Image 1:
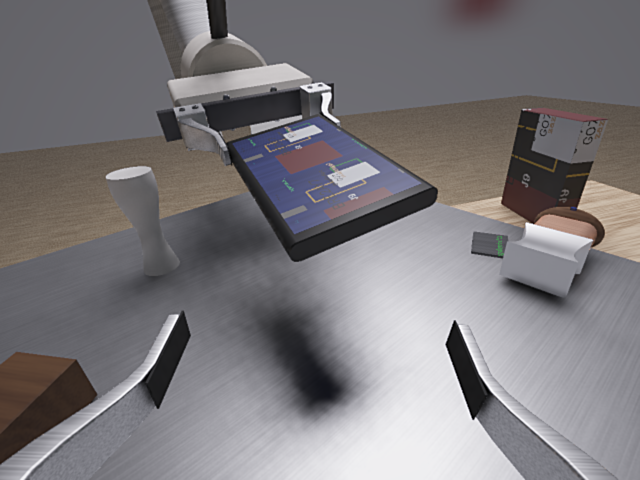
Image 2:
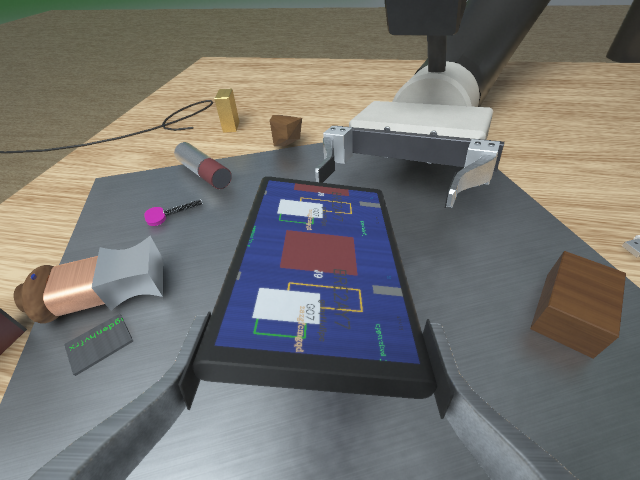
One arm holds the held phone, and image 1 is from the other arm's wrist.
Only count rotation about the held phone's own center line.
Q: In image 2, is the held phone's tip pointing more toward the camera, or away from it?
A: away

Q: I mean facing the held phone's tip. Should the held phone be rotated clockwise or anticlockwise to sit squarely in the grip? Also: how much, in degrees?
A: clockwise, 5°

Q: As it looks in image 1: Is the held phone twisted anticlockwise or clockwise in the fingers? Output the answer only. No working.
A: anticlockwise

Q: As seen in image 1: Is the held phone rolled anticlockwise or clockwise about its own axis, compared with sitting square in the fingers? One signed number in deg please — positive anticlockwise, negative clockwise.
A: 5

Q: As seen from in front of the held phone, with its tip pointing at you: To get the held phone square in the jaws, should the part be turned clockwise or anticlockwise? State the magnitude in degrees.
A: clockwise, 5°
